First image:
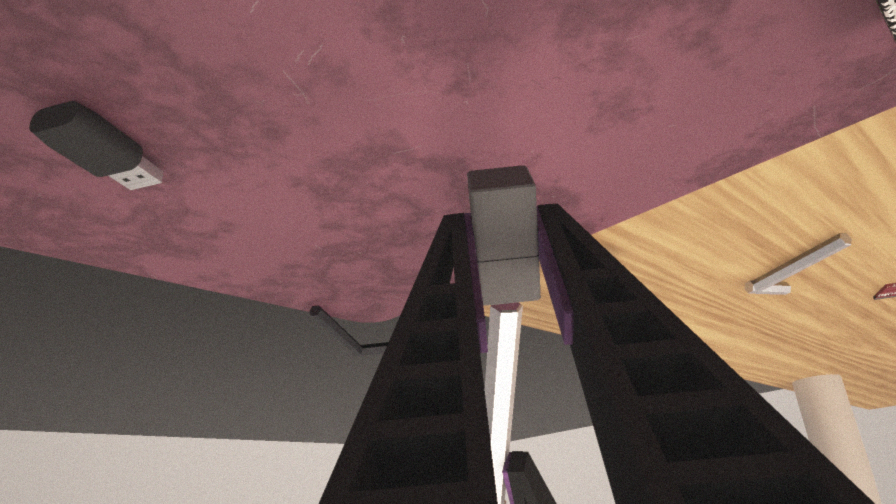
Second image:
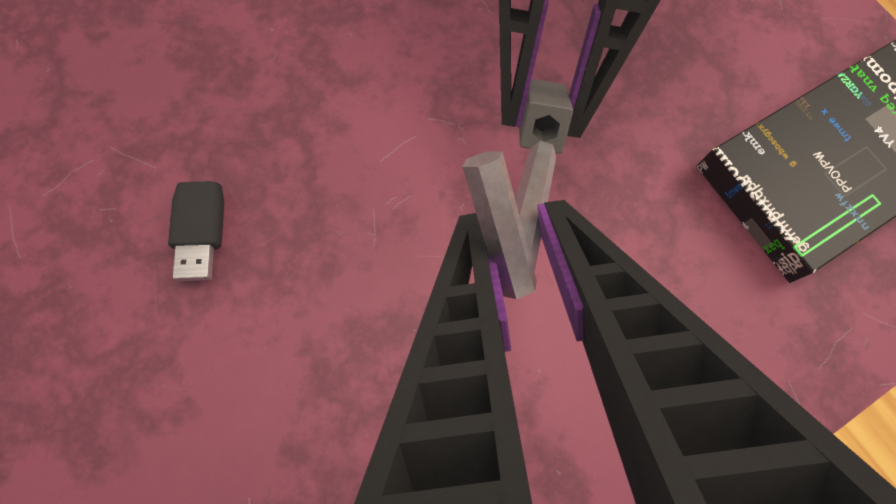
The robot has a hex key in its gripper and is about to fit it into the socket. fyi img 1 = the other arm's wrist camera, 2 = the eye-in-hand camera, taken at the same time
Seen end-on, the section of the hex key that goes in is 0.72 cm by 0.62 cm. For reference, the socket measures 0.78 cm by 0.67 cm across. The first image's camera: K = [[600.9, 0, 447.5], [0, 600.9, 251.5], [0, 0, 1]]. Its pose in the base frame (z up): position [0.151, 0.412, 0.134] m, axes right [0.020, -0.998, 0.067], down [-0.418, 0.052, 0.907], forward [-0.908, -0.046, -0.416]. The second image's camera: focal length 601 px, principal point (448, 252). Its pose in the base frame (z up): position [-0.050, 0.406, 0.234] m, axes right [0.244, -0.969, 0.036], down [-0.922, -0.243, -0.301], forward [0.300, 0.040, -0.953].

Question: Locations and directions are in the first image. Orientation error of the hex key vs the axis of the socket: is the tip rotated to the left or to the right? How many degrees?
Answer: Right, 8°
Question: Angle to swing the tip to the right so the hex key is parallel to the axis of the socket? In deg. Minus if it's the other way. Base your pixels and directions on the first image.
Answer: -8
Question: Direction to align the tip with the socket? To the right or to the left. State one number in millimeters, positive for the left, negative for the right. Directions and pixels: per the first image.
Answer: -0.4
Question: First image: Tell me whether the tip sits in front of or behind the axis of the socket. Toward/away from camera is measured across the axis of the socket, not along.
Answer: Behind
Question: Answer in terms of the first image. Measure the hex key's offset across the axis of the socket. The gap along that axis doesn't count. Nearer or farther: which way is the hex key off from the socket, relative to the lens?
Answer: Farther
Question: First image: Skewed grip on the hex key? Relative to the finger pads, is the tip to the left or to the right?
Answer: Right
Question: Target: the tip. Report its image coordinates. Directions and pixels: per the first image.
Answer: (506, 303)
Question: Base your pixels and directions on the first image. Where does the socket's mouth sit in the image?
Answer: (507, 288)
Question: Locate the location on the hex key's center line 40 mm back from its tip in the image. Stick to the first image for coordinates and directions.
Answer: (495, 447)
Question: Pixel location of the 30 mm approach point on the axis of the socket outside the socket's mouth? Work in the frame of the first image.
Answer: (515, 405)
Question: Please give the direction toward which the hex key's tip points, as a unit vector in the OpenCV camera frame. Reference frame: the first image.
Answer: [0.03, -0.91, -0.41]
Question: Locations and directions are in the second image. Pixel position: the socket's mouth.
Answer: (546, 128)
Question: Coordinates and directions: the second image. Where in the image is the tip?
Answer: (543, 152)
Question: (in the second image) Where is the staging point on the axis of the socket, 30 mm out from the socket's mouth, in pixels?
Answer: (553, 172)
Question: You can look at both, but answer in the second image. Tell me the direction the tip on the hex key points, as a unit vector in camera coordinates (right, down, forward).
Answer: [0.22, -0.48, 0.85]
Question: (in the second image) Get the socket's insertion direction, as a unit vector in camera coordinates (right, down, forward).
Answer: [0.09, -0.51, 0.86]
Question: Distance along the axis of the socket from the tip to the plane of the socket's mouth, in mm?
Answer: 6.2 mm
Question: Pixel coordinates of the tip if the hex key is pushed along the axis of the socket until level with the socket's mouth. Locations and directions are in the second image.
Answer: (542, 144)
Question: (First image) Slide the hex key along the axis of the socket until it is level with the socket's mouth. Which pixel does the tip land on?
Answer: (504, 278)
